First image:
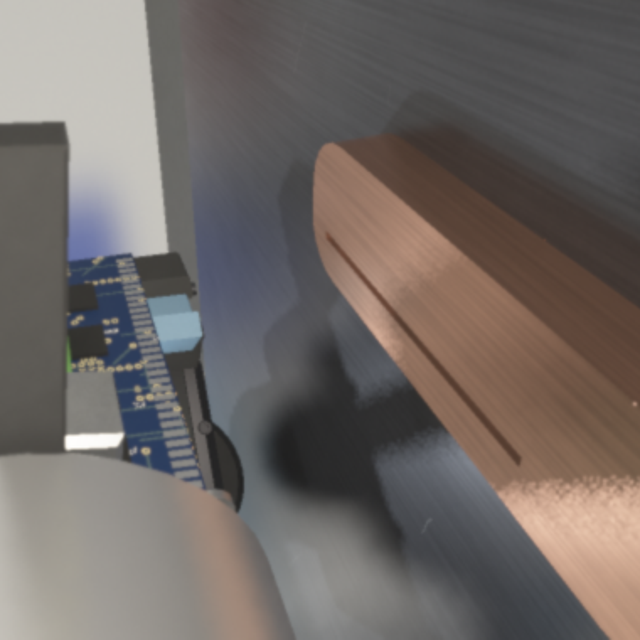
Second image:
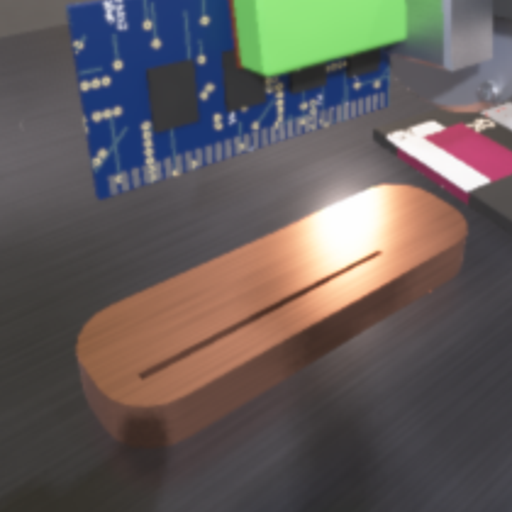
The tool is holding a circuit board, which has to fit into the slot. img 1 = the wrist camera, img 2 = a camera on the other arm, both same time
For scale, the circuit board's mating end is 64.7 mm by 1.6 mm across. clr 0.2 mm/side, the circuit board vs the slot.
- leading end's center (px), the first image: [162, 350]
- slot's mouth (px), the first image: [400, 322]
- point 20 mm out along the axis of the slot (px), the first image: [289, 340]
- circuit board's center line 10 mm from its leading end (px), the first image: [108, 357]
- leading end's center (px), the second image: [261, 146]
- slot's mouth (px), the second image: [275, 306]
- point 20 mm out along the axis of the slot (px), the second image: [274, 234]
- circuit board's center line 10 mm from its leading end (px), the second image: [259, 99]
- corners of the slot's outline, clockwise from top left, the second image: [141, 372], [375, 250], [381, 254], [146, 378]
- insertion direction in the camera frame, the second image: [-0.05, 0.89, 0.46]
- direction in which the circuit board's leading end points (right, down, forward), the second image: [-0.02, 0.90, 0.43]
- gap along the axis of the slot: 42.6 mm
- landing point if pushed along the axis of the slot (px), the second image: [264, 312]
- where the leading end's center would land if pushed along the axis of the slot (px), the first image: [392, 312]

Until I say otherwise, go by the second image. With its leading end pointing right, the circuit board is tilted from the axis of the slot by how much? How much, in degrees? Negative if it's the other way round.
1

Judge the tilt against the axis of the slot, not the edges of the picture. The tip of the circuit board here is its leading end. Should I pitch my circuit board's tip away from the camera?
Yes.

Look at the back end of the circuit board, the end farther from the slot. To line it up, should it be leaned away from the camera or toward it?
Toward it

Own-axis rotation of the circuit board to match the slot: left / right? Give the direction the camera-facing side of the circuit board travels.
right

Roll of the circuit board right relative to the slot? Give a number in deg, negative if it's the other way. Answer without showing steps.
-2

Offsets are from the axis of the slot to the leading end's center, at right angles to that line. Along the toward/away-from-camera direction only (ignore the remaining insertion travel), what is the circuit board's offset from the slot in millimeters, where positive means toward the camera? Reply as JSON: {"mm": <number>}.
{"mm": 1.9}

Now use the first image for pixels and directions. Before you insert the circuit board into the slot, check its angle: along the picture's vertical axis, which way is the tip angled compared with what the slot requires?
Down

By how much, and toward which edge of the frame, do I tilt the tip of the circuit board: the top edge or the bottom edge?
2° toward the top edge

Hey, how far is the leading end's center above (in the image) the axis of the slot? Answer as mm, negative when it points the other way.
1.9

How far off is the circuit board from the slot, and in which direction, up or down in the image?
1.9 mm up
